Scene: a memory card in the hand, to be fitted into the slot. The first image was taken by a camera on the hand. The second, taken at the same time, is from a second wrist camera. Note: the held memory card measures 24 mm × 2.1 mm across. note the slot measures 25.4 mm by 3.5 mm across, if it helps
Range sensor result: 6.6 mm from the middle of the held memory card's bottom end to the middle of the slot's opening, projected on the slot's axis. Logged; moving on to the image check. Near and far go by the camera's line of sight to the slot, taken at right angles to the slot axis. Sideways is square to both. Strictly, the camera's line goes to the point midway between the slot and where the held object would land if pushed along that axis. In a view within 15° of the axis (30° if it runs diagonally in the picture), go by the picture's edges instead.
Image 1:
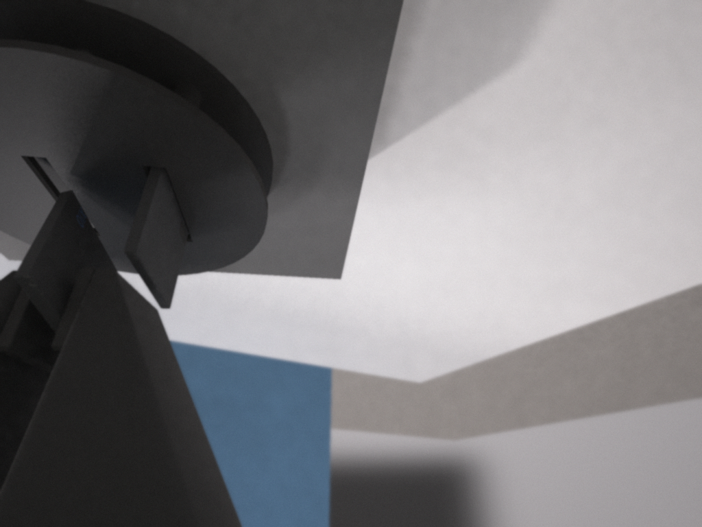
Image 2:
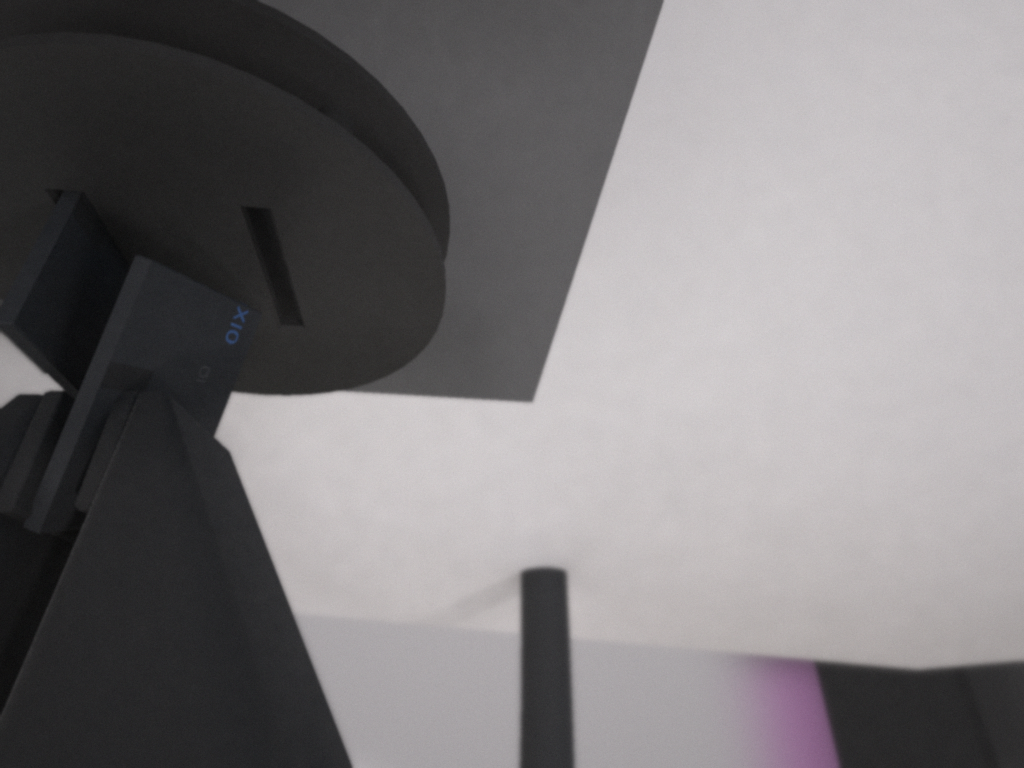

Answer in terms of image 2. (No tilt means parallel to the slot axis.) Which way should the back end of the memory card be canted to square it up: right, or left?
It should be canted right.
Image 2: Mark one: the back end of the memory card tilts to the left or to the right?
left
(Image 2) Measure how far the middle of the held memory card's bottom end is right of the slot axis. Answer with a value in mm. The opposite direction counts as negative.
-7.5
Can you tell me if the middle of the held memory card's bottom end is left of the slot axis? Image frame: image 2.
Yes
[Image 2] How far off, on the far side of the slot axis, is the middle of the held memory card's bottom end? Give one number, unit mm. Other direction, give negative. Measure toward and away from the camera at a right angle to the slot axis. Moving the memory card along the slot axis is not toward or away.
-1.9
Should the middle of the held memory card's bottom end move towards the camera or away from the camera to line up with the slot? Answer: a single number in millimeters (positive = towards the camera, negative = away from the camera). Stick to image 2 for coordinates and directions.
-1.9
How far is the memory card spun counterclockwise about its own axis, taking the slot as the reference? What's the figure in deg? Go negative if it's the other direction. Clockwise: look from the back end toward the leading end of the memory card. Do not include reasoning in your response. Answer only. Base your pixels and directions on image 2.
9
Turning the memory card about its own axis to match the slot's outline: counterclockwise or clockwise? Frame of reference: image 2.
Clockwise
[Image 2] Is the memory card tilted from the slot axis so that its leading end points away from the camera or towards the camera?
Towards
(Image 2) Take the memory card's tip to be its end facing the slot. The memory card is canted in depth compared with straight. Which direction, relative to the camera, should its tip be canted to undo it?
Away from the camera
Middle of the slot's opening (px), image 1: [65, 200]
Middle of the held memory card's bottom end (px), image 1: [94, 239]
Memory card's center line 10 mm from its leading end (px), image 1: [87, 263]
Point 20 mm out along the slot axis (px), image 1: [29, 281]
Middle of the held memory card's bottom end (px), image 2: [209, 287]
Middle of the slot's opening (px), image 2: [274, 276]
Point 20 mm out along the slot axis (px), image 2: [243, 396]
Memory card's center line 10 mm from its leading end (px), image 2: [180, 359]
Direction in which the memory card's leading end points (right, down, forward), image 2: [0.33, -0.94, 0.08]
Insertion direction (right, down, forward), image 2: [0.00, -0.86, 0.51]
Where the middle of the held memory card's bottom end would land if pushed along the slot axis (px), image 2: [221, 250]
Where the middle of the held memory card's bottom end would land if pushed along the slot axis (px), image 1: [103, 216]
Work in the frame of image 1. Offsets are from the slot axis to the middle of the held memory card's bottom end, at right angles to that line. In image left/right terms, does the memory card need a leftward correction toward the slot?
Yes
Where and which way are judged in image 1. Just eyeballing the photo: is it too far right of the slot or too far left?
It's too far right.
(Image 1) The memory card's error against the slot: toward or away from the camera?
Away
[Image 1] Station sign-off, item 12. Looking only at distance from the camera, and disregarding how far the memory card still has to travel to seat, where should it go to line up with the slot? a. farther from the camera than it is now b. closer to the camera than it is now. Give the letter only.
b
